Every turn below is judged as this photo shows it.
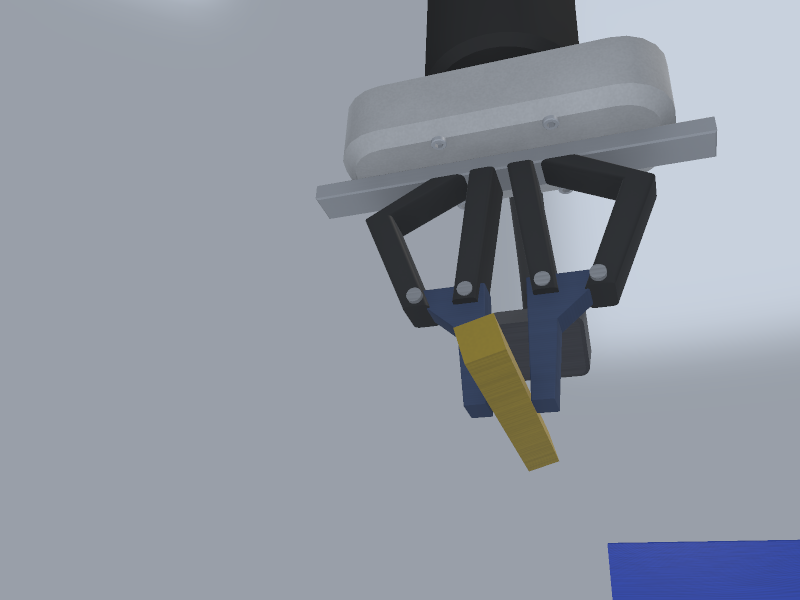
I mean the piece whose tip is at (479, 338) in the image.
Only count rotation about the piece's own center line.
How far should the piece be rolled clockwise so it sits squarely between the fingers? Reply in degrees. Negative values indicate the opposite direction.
16

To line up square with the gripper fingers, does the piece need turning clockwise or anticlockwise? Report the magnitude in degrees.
clockwise, 16 deg
